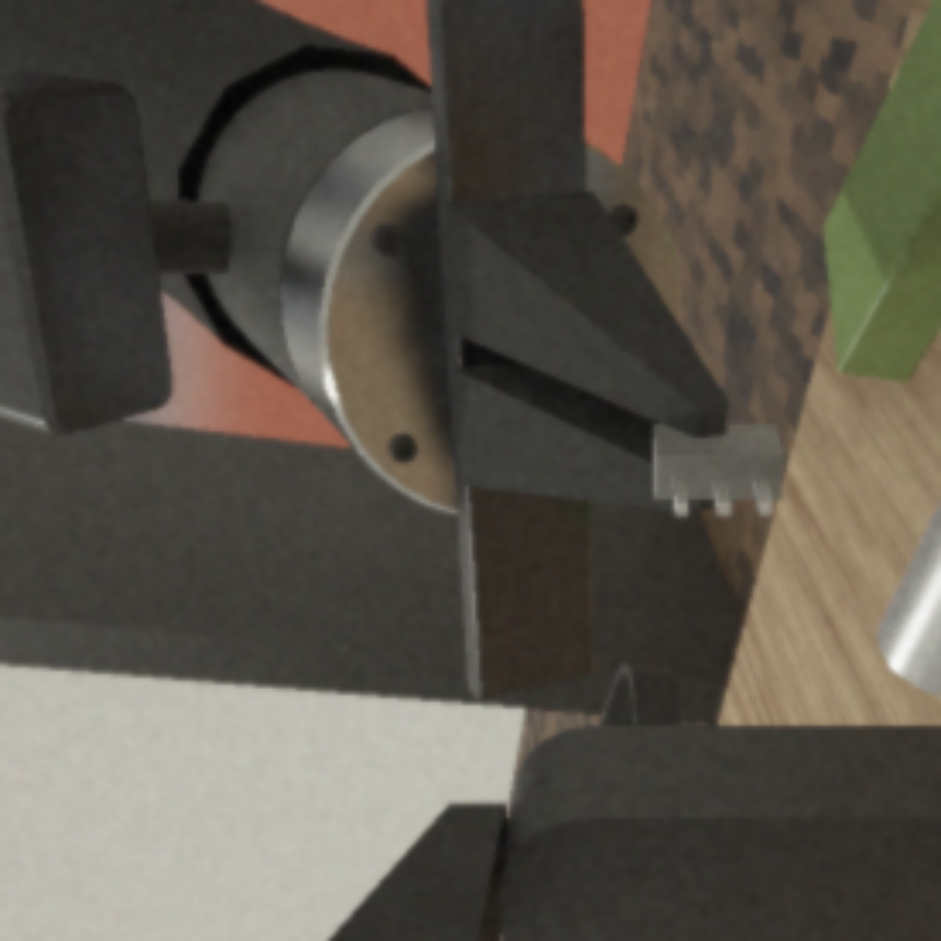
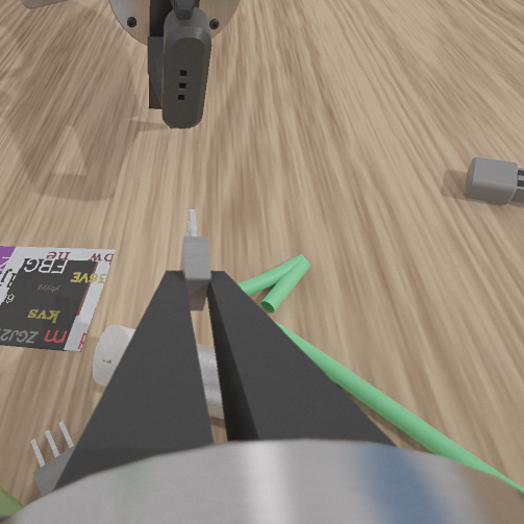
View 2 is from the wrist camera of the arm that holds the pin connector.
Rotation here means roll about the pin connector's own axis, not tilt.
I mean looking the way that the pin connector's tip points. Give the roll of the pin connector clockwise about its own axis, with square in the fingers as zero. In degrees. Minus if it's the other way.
0.0
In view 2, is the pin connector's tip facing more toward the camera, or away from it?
away
